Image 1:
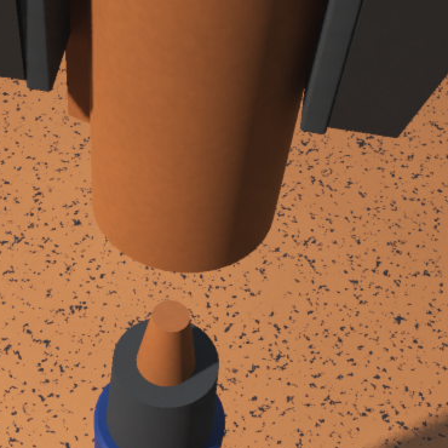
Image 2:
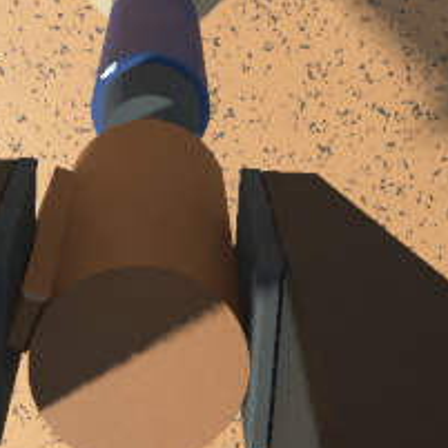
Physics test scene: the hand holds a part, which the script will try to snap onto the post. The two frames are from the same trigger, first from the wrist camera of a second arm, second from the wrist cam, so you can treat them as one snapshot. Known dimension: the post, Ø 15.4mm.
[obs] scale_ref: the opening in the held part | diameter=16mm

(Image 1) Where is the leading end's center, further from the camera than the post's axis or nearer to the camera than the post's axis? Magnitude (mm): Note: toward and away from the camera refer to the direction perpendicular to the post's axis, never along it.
Further, 2.5 mm
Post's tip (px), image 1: (170, 316)
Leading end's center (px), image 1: (183, 201)
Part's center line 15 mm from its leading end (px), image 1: (194, 91)
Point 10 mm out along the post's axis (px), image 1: (176, 265)
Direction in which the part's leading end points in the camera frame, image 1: [-0.05, 0.52, 0.85]
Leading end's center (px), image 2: (146, 194)
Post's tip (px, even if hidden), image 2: (148, 165)
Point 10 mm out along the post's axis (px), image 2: (147, 191)
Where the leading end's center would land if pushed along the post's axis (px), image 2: (148, 147)
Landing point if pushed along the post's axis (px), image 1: (172, 299)
